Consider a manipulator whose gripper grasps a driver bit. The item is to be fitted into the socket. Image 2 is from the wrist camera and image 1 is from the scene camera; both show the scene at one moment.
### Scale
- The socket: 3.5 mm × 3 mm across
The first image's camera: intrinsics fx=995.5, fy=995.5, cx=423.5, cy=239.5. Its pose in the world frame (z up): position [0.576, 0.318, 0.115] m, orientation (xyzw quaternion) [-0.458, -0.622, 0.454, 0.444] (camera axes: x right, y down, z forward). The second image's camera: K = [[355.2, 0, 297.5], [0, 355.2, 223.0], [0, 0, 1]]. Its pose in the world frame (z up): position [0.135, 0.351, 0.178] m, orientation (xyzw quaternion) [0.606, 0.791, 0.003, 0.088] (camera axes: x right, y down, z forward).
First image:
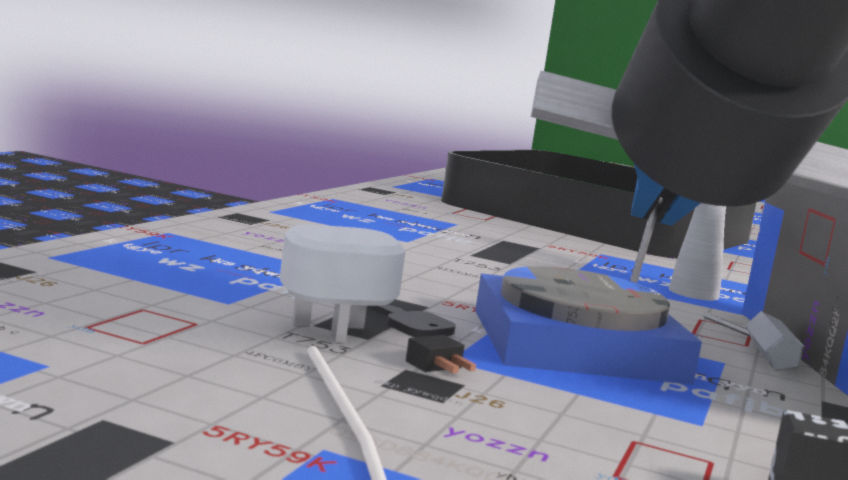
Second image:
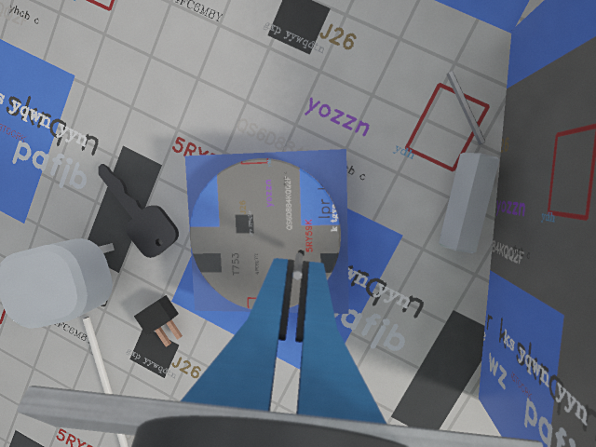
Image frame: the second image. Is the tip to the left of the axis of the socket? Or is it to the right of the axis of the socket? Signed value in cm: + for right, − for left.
0.01

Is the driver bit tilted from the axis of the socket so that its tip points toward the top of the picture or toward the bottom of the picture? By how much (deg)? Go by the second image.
down, 2°

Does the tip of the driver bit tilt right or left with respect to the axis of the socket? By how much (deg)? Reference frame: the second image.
left, 7°

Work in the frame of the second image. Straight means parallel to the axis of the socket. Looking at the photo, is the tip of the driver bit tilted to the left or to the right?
To the left.

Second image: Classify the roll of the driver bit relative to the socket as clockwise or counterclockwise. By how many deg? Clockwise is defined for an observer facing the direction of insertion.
Hard to tell from this view: somewhere between 31° clockwise and 2° counterclockwise. A closer look or another angle would help.
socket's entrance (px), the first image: [630, 296]
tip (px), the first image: [633, 281]
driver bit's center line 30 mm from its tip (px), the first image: [654, 211]
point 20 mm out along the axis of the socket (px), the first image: [639, 249]
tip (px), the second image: [299, 256]
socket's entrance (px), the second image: [300, 253]
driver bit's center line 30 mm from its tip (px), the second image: [297, 271]
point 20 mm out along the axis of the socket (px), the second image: [294, 263]
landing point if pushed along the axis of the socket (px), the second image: [301, 253]
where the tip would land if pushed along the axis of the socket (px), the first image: [630, 296]
